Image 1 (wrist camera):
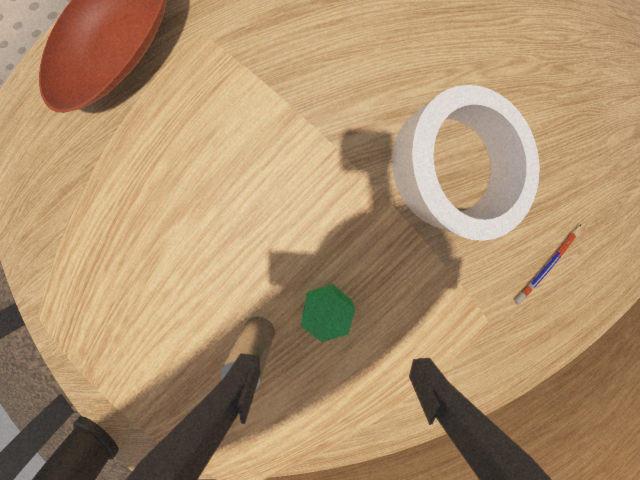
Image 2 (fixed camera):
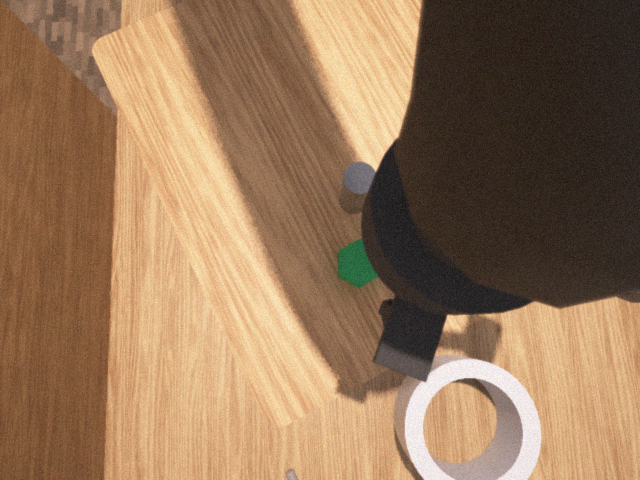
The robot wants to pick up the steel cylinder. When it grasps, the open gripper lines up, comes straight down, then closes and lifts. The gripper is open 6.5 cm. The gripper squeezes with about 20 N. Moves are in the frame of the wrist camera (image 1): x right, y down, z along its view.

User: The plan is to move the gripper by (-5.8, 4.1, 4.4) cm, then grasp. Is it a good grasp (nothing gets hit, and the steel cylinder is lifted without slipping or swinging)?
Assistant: No

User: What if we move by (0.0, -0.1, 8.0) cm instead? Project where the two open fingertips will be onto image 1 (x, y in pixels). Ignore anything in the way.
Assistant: (283, 314) and (375, 317)

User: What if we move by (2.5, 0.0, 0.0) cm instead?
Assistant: (320, 366) and (461, 361)

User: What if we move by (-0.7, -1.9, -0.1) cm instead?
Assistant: (240, 322) and (399, 329)

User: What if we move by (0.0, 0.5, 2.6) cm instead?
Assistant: (270, 351) and (394, 354)

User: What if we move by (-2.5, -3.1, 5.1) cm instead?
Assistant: (235, 276) and (345, 282)

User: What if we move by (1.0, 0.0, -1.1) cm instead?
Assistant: (280, 377) and (441, 375)

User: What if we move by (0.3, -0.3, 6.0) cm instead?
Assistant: (284, 319) and (386, 322)
